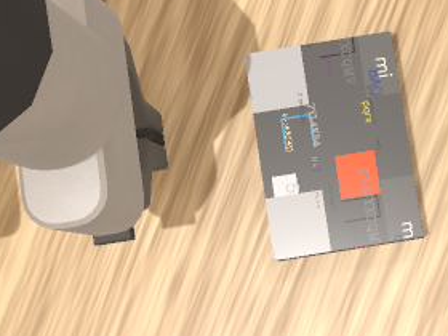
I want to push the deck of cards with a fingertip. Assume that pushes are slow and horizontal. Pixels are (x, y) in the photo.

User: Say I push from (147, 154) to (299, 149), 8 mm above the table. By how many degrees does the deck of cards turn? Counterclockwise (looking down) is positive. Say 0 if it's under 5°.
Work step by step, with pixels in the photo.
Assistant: In the photo, it goes mostly right.
The center of mass is at (334, 146).
The push's line passes through the center of mass.
Pushing right, through the center of mass, slides it with almost no turn.
Answer: 0
